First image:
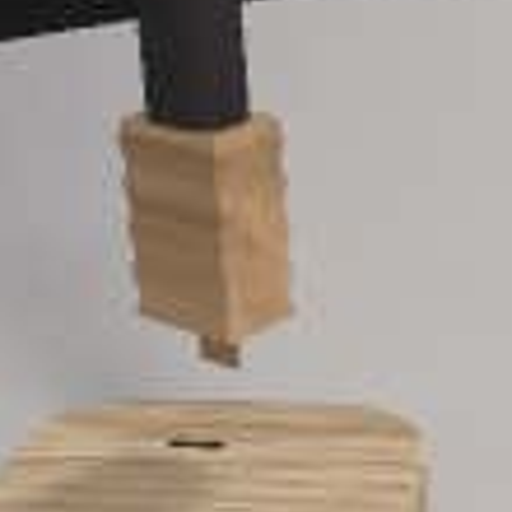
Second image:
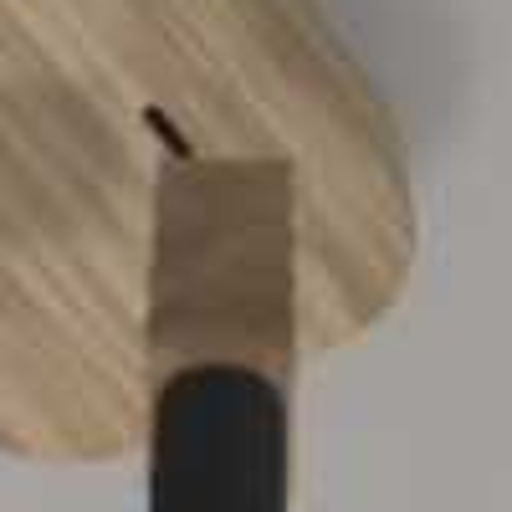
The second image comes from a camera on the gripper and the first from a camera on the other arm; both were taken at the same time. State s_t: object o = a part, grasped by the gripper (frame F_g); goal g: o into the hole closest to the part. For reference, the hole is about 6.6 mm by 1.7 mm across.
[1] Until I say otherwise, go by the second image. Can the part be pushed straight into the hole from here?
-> No. Turn the part 33° counterclockwise, as seen from its rear end. Shift the part 0.004 m left. Then push it straight in.
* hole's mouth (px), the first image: (196, 444)
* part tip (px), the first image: (220, 362)
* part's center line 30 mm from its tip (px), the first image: (196, 92)
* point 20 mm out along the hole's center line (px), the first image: (183, 270)
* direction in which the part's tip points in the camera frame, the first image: [0.02, 0.88, 0.47]
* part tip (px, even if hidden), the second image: (226, 196)
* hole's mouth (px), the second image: (169, 135)
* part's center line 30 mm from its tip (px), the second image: (218, 454)
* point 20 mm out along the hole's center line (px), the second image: (166, 287)
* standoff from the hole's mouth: 0.008 m
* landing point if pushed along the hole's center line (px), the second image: (225, 137)
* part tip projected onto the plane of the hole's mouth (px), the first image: (225, 431)
